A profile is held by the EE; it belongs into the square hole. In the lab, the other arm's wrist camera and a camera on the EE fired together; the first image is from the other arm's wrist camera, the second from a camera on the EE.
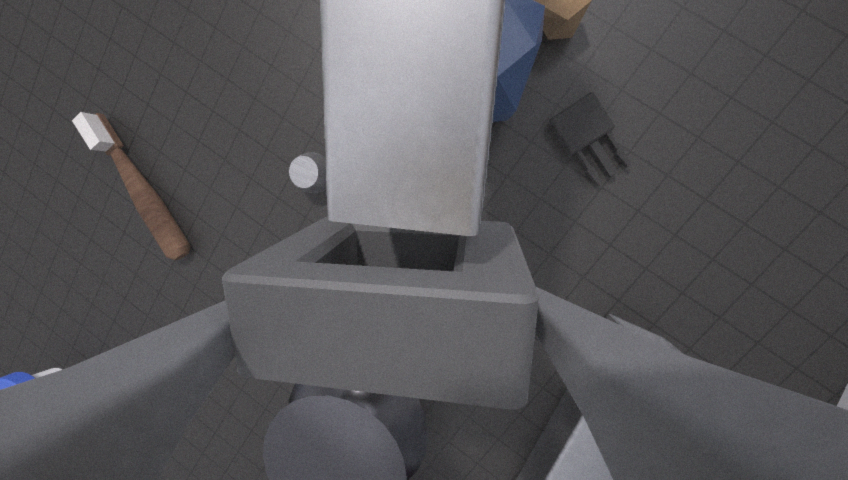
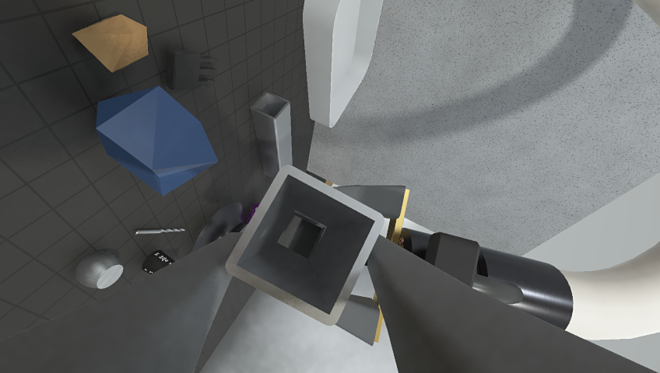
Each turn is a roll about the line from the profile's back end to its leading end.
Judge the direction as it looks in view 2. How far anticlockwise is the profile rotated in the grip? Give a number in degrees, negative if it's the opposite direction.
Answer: -28

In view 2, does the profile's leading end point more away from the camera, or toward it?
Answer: Away

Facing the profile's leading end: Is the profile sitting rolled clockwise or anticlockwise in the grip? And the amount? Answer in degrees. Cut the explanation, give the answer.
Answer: 28° anticlockwise
